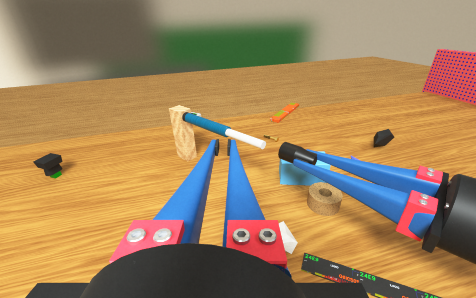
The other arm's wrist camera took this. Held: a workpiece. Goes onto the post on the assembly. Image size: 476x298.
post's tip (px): [263, 145]
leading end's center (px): [283, 150]
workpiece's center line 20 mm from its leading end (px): [298, 155]
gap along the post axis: 27.7 mm
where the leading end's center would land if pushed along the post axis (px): [264, 143]

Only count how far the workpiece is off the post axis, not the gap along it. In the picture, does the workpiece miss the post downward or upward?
It misses upward in the picture.

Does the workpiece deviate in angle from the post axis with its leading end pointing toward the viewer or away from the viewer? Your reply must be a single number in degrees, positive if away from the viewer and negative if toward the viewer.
1.3

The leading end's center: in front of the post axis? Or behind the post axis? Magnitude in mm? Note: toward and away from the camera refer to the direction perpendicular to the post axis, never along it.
Can't tell exactly from this view: probably between 8.0 mm in front and 4.0 mm behind. A closer look or another angle would help.
